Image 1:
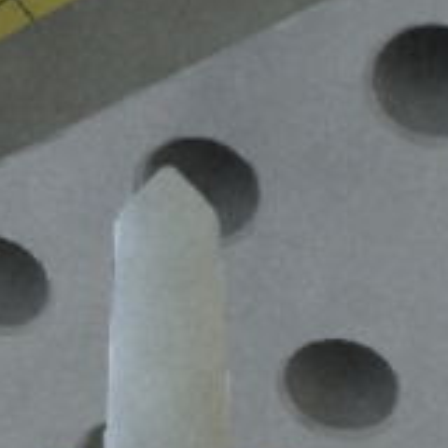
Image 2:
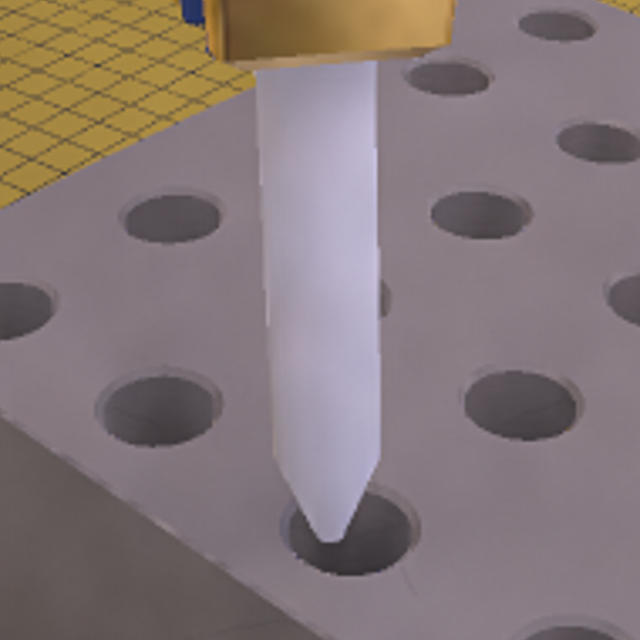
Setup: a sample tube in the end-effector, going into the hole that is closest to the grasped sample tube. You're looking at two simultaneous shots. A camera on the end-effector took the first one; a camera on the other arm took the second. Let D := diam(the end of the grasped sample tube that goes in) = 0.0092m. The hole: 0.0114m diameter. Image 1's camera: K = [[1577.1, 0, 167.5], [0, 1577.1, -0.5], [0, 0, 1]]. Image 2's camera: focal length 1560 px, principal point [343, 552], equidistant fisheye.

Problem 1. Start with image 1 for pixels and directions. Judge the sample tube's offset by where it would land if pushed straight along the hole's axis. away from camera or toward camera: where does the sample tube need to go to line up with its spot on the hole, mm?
away from camera, 1.6 mm

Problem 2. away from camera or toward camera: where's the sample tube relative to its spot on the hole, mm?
toward camera, 1.6 mm

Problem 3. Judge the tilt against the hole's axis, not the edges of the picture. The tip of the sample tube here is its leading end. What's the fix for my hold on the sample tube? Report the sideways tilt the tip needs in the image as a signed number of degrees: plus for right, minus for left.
13°

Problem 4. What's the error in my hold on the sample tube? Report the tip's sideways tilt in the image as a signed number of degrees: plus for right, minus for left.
-13°

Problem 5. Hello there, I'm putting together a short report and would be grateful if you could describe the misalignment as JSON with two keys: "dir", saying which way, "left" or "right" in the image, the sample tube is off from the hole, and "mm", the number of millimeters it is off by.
{"dir": "left", "mm": 3.2}
